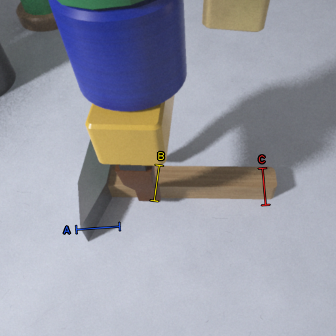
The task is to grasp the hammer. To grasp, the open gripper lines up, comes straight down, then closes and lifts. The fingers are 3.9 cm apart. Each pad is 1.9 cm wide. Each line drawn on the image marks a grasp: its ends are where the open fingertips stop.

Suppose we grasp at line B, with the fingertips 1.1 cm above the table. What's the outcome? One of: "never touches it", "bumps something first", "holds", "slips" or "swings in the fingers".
holds
